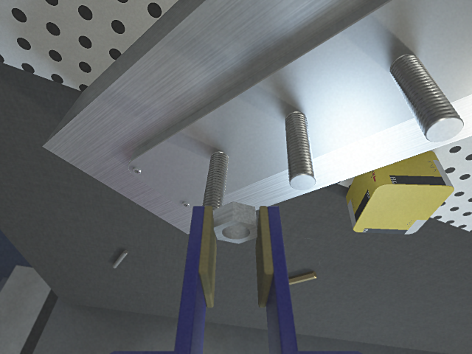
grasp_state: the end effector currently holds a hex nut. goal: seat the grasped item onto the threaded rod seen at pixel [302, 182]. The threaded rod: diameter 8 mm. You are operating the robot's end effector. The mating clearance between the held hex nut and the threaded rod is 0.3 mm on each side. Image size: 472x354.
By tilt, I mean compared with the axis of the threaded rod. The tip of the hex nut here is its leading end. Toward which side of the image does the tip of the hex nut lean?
Left
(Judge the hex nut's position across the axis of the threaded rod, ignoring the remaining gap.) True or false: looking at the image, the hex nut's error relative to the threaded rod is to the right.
False
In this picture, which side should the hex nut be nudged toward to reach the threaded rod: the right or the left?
It should be nudged toward the right.
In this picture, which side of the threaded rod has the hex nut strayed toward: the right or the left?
It has strayed toward the left.
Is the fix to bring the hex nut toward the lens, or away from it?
Toward the lens, 10 mm.
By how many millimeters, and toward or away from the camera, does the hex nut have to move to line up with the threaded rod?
10 mm toward the camera.
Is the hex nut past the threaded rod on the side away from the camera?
Yes
